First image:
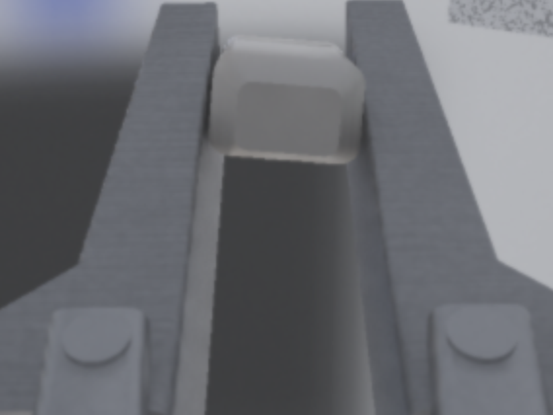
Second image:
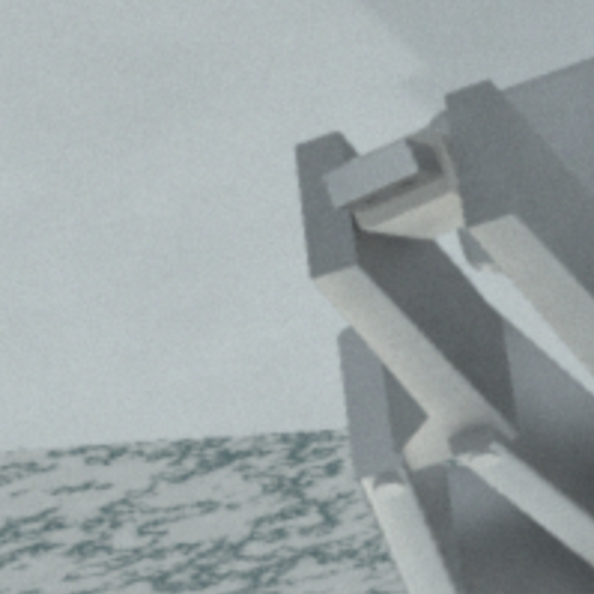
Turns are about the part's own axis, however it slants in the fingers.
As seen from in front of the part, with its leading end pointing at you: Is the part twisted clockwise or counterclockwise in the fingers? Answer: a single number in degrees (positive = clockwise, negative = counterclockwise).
-6
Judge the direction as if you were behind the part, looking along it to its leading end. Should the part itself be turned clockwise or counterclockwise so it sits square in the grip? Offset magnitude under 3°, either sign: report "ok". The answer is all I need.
counterclockwise
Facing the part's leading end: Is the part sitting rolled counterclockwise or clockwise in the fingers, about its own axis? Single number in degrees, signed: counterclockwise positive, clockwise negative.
6
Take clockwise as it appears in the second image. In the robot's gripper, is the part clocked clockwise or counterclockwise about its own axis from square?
counterclockwise
